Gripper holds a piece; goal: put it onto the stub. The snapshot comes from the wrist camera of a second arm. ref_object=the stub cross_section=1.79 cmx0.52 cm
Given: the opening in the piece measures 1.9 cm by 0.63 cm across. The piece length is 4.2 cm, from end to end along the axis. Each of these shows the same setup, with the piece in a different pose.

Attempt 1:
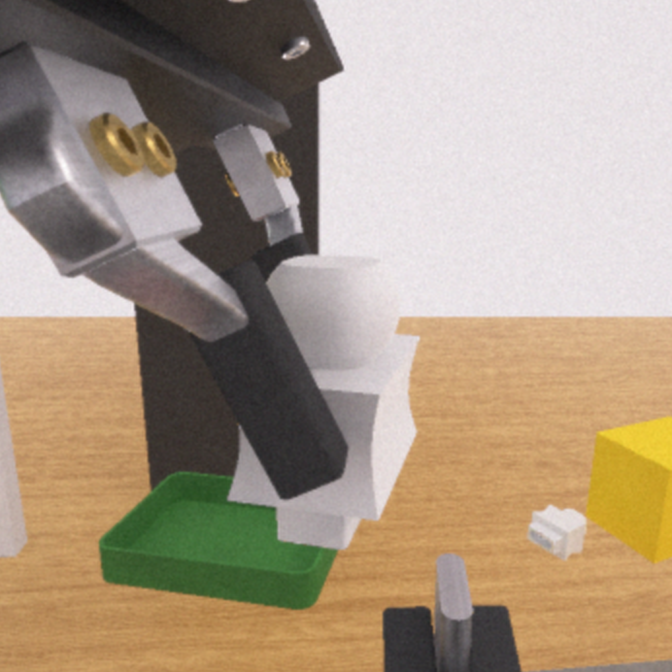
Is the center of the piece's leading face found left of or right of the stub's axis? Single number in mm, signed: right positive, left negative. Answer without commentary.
-20.9

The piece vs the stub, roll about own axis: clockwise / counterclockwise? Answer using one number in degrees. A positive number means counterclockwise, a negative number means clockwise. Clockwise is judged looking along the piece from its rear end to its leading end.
-12

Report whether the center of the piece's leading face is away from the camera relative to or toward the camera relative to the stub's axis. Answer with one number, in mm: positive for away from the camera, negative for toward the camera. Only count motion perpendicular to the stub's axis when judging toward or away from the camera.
0.2

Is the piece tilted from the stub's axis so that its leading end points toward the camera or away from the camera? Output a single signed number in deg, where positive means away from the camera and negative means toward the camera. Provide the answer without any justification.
0

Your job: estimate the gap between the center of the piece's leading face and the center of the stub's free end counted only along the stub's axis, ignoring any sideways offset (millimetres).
14.9 mm

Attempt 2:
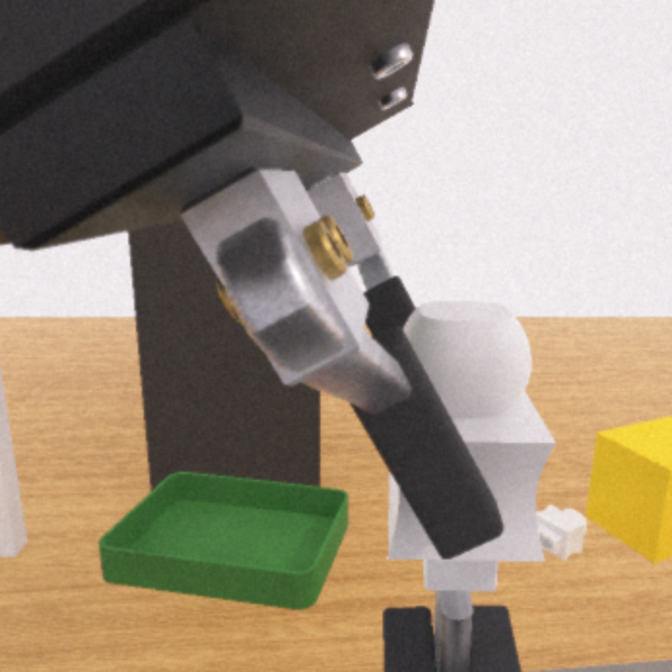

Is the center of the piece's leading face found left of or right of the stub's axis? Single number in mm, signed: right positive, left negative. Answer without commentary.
-0.2

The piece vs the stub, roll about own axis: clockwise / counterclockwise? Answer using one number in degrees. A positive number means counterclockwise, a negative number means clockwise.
0

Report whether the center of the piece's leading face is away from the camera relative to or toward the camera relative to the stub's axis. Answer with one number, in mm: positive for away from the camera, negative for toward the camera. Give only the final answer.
-0.1

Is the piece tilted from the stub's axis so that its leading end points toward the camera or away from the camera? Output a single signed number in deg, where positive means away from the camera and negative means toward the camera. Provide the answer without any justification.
0

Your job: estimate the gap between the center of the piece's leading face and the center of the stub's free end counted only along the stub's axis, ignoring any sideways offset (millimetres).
7.7 mm

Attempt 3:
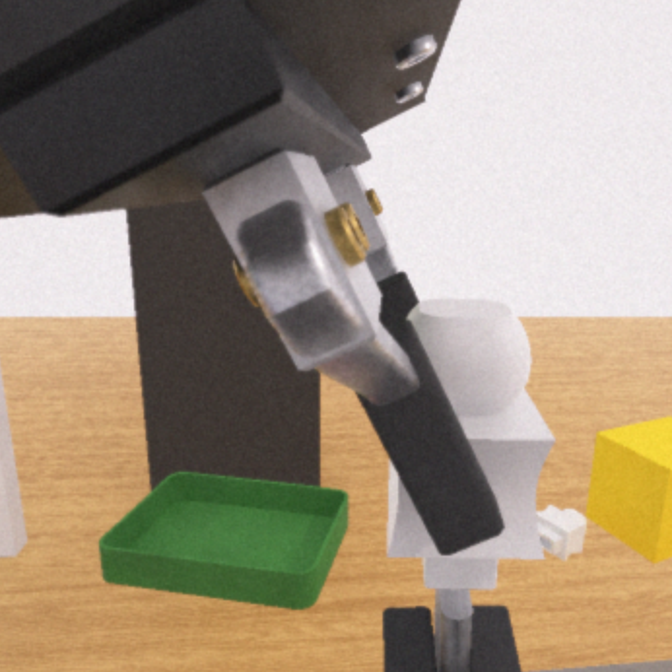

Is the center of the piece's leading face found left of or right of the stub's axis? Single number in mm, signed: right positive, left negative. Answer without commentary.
-0.3

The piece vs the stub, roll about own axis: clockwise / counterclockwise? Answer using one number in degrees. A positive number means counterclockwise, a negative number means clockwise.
0

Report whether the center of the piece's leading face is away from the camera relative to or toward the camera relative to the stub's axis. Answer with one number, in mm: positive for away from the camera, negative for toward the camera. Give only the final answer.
-0.3

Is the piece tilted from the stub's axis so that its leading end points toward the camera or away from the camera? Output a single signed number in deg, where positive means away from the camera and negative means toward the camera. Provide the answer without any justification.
0

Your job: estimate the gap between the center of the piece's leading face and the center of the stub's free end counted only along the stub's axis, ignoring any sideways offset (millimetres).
8.1 mm

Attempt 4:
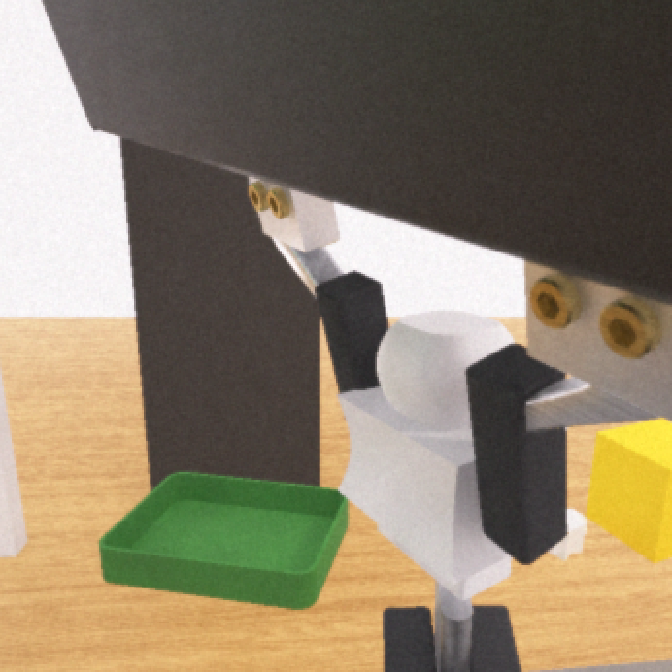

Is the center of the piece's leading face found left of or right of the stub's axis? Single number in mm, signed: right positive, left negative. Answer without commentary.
-2.6

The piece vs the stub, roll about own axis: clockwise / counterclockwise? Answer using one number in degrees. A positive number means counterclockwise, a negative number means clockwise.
36

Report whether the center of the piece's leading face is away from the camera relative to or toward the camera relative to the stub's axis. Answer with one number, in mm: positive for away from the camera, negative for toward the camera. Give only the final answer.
0.8

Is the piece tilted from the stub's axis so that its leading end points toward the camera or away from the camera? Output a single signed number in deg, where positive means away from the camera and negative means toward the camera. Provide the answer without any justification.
1

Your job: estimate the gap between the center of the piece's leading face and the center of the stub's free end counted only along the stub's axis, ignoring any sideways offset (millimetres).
5.8 mm
